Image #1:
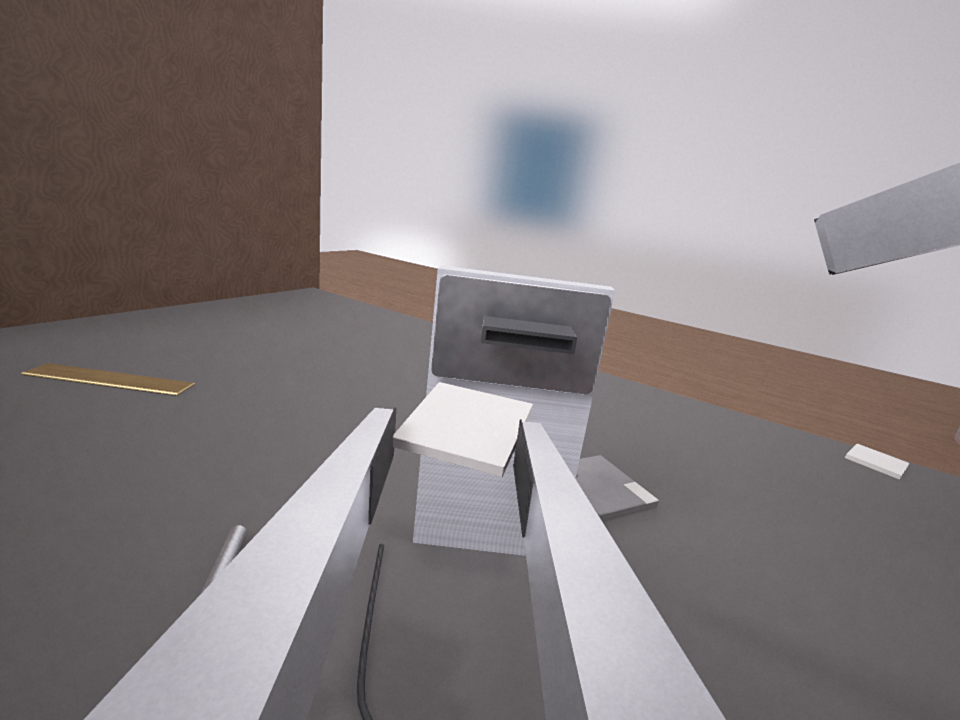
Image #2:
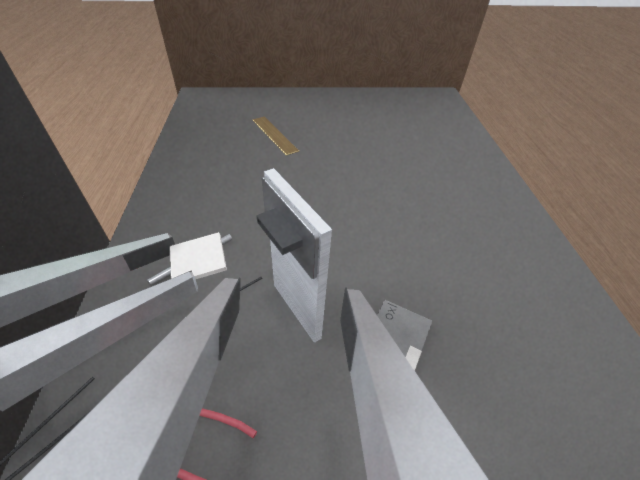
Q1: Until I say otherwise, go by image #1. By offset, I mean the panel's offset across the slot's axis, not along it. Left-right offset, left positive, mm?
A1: 19 mm
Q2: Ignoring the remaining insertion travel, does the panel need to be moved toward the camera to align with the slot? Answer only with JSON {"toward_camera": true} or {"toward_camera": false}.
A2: {"toward_camera": true}
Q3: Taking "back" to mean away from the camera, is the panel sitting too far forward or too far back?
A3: too far back
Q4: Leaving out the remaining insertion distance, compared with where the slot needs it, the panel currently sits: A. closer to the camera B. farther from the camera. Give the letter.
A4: B
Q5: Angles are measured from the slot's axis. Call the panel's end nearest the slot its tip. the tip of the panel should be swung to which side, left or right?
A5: left
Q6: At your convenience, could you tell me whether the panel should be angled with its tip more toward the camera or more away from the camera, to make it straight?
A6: Away
